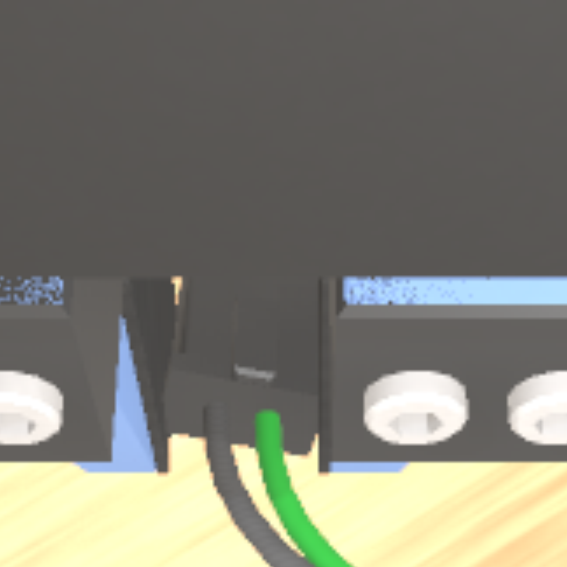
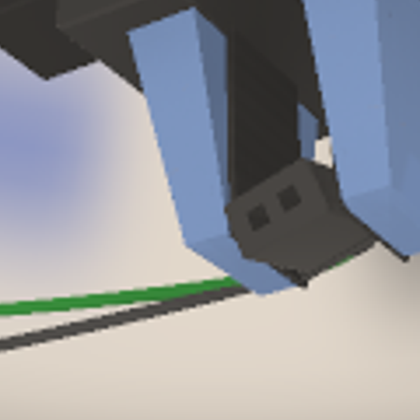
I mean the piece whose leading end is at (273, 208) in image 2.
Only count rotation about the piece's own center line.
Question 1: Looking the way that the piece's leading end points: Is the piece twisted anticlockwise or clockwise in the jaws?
Clockwise
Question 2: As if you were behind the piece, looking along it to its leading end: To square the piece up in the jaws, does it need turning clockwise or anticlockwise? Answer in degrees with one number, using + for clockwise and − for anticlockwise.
-14
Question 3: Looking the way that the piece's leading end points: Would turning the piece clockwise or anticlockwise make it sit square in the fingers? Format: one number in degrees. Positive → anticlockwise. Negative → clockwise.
14
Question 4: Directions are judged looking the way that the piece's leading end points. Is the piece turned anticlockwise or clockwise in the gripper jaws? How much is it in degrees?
14° clockwise
